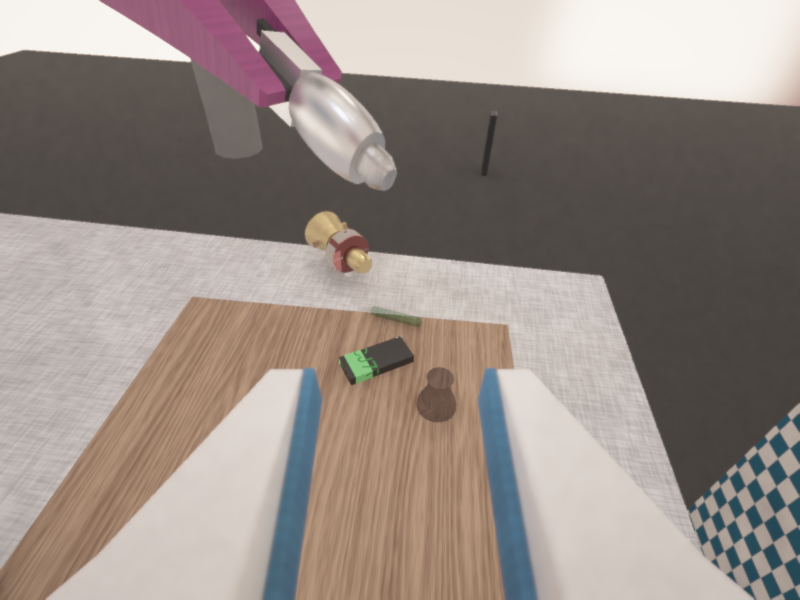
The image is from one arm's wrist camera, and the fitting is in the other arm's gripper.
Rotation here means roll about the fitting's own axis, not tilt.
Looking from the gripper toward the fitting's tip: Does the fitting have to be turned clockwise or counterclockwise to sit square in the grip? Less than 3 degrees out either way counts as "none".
clockwise
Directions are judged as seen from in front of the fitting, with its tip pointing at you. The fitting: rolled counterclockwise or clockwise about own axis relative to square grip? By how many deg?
clockwise, 10 degrees
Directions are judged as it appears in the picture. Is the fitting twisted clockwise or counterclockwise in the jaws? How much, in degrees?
clockwise, 10 degrees
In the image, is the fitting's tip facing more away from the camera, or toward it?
toward
